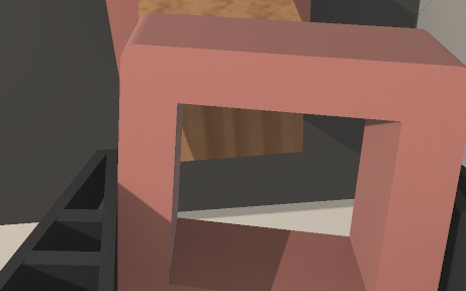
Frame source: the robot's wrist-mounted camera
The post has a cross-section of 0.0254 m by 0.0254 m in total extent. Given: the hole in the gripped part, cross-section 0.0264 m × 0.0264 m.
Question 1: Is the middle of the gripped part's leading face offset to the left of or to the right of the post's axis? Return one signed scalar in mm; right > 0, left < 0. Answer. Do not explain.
+5.1
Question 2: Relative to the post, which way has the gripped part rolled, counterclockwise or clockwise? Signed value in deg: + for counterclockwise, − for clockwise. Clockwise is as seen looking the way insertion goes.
-8
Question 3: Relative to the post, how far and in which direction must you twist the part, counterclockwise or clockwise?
Twist it 8° counterclockwise.
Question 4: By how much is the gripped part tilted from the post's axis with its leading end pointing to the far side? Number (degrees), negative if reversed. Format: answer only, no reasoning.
+18
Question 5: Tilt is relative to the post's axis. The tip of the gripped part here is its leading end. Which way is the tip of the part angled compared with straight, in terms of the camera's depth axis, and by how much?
Away from the camera, 18°
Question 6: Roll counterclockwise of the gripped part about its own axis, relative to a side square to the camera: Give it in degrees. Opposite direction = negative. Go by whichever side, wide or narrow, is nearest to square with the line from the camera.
-12
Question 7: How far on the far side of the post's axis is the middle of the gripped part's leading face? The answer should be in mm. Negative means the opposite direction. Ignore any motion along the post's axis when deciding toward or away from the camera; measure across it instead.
+2.6
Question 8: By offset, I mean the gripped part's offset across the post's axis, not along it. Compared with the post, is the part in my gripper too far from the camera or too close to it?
It's too far from the camera.
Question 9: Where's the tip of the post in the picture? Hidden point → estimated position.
(226, 108)
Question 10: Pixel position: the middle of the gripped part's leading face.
(268, 150)
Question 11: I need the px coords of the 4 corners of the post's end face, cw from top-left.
(152, 61), (293, 47), (293, 152), (167, 162)
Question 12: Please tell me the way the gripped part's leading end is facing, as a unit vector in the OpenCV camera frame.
[0.17, -0.27, 0.95]
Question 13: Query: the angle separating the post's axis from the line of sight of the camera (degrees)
40°
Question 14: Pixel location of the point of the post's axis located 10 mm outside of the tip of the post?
(234, 151)
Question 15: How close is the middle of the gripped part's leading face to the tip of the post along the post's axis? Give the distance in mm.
8.3 mm
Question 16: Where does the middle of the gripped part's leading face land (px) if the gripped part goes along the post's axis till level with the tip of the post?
(260, 115)
